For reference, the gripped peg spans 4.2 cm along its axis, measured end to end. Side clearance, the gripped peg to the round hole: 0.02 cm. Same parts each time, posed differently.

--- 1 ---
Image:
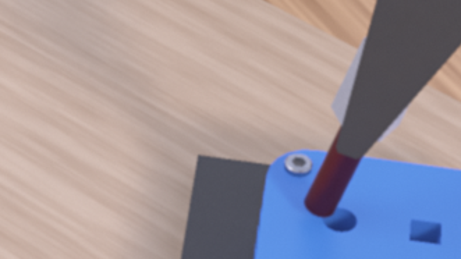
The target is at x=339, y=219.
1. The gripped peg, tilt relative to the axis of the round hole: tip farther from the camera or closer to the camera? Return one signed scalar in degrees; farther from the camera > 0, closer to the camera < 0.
2

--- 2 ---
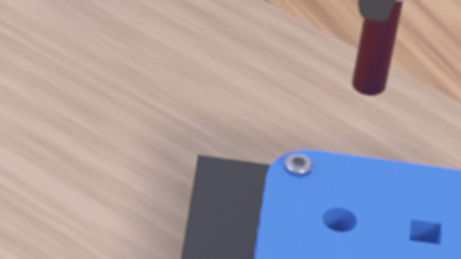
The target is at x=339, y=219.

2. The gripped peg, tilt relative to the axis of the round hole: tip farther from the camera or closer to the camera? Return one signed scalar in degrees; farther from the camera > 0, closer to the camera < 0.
2

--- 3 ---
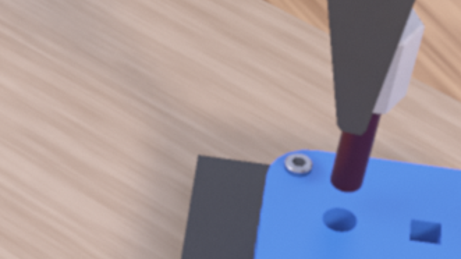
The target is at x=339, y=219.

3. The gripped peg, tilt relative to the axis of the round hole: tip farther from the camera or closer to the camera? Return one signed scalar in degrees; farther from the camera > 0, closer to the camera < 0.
5

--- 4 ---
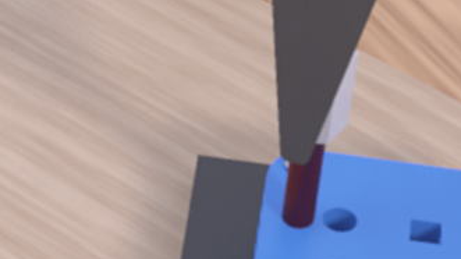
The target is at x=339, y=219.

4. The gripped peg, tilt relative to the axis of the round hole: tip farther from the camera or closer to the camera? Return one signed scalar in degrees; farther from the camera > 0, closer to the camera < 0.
2
